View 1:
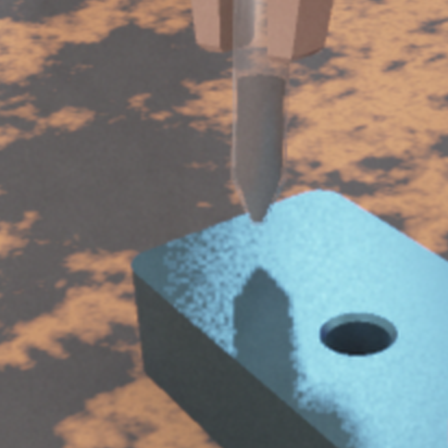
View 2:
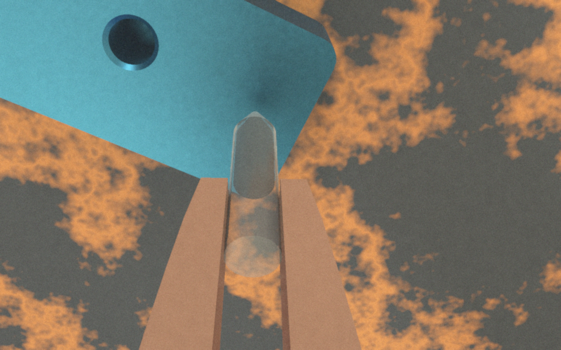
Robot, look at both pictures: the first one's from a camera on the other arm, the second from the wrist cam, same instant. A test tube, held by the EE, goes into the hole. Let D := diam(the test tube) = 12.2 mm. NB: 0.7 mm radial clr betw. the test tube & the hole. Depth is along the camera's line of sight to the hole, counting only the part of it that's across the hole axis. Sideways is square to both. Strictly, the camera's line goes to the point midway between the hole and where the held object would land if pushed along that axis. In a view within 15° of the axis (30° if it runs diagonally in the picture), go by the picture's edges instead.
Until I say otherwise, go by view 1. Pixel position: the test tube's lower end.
(257, 224)
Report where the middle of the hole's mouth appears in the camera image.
(357, 333)
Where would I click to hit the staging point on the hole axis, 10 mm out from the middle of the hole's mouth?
(357, 293)
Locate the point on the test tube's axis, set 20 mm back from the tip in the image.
(259, 139)
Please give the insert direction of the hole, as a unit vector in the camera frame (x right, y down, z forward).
[0.08, 0.83, 0.55]
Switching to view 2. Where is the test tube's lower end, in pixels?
(255, 115)
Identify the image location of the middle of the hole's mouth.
(130, 43)
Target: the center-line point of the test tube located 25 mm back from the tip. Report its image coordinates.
(254, 163)
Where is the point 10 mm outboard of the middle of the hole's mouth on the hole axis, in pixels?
(121, 51)
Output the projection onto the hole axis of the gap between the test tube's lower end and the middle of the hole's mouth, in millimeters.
6.8
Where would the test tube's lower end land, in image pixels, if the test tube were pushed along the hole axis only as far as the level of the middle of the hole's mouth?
(255, 108)
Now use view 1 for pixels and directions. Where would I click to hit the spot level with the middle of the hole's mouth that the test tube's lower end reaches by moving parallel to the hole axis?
(259, 249)
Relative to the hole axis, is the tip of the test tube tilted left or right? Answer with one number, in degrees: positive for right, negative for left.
-4
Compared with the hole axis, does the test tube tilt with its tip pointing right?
No
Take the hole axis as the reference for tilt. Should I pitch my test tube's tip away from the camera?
Yes.
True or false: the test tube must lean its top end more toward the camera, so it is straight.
True
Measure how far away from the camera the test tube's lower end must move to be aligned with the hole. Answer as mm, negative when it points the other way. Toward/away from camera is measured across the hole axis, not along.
-35.9
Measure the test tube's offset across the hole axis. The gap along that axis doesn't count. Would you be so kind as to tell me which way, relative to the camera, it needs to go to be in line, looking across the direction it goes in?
Toward the camera
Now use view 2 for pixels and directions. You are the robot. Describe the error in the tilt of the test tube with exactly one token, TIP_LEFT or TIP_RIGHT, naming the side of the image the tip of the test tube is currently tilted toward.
TIP_LEFT
